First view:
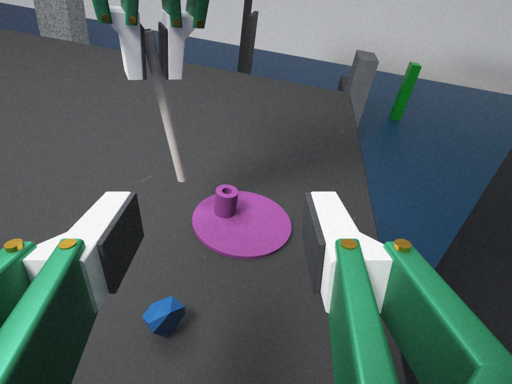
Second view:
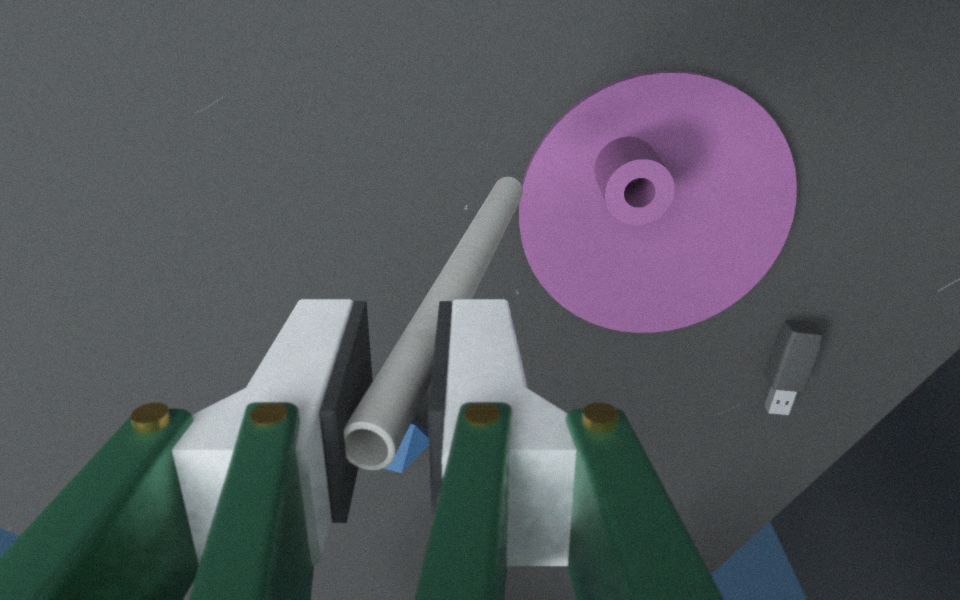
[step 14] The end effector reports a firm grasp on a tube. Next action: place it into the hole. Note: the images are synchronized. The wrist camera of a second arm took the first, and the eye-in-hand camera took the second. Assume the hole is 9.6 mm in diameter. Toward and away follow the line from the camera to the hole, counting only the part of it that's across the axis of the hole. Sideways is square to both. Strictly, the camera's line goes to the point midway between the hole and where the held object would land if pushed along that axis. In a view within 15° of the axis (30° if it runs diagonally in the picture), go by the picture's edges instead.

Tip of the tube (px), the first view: [182, 179]
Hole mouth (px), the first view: [227, 190]
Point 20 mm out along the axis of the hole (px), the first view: [228, 173]
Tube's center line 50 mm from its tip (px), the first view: [170, 128]
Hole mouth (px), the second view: [639, 192]
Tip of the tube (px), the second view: [508, 191]
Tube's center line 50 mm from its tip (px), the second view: [471, 257]
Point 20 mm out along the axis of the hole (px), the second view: [652, 216]
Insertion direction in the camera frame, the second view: [0.00, -0.46, 0.89]
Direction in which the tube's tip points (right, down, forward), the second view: [0.20, -0.43, 0.88]
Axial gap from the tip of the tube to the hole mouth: 15 mm
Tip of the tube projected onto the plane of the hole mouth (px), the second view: [506, 174]
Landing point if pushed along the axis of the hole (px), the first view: [182, 193]

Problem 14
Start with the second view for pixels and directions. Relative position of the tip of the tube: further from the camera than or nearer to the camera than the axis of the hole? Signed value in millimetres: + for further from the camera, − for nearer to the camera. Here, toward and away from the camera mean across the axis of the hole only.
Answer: -20

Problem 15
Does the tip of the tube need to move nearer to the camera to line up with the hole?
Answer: No

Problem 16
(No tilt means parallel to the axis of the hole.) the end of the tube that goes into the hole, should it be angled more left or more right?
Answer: left

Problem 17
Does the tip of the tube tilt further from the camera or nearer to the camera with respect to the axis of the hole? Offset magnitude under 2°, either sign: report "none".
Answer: Further

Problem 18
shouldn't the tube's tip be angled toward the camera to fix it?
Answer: yes

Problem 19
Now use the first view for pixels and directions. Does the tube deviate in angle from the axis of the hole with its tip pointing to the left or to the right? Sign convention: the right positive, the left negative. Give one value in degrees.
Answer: 11
